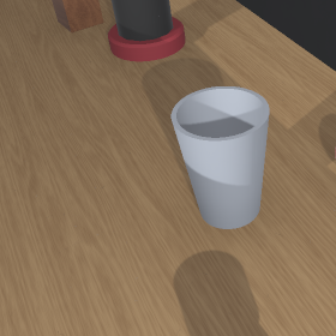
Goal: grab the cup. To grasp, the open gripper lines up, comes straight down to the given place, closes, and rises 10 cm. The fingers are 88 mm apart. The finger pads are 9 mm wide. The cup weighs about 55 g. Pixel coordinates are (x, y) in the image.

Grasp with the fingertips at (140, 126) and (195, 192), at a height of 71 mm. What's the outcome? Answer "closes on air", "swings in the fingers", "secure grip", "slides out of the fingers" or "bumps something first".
closes on air
